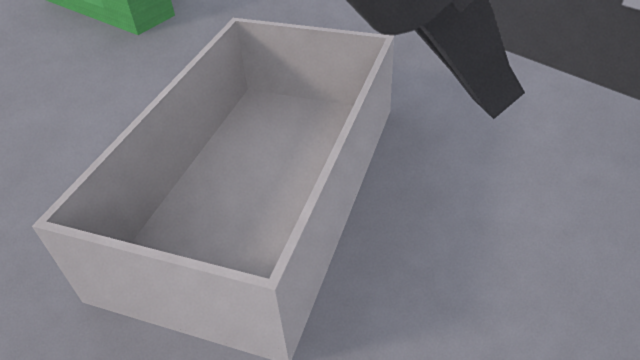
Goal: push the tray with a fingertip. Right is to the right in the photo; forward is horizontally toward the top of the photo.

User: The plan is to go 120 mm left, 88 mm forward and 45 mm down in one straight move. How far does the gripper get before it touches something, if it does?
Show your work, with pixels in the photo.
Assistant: Path of the gripper's tip: (497, 95) to (270, 84)
Height above the table: 73 mm to 28 mm
After 55 mm, a finger hits the tray at (370, 85).
Answer: About 55 mm
